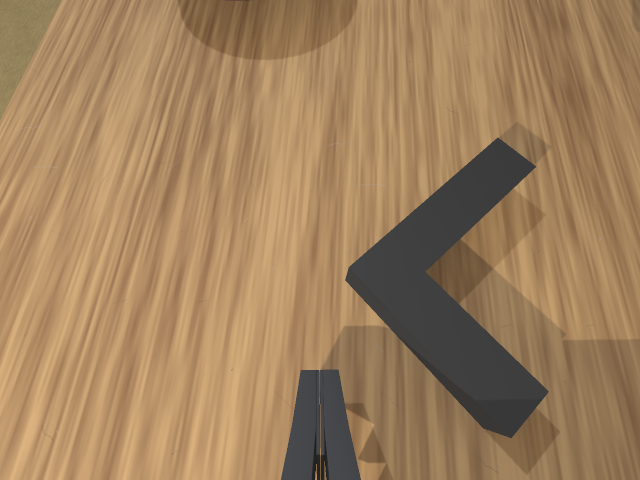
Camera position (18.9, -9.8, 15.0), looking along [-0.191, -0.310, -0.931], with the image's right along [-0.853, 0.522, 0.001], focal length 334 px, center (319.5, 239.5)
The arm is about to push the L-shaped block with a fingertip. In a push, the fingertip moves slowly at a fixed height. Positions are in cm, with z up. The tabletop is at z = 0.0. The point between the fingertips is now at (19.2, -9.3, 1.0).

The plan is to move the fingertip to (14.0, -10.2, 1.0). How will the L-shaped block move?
It slides along with almost no turn.
